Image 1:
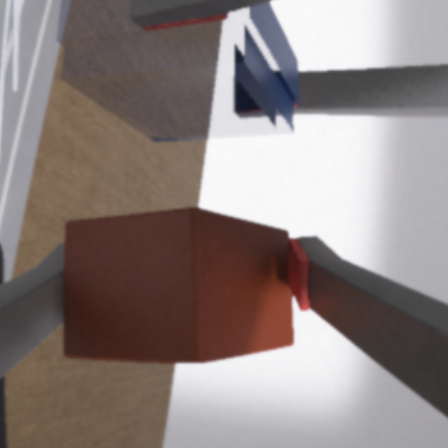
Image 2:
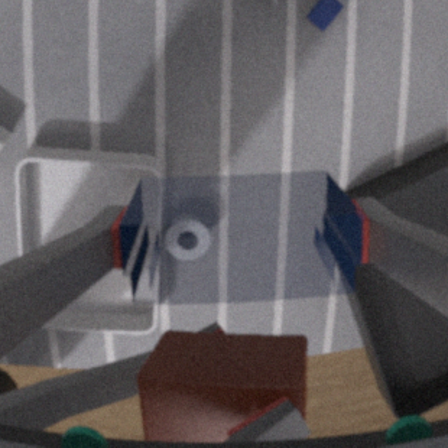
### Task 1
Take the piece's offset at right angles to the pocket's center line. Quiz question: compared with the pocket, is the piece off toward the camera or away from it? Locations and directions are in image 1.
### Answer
Toward it
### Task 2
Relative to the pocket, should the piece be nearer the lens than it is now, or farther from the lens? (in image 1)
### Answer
Farther
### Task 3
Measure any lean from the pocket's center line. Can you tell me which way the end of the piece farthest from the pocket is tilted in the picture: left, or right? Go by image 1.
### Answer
Right
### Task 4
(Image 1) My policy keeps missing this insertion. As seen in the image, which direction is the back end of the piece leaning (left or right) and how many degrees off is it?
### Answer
Right, 4 degrees
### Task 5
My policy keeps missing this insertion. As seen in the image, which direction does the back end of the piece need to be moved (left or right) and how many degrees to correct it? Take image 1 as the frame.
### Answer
Left, 4 degrees
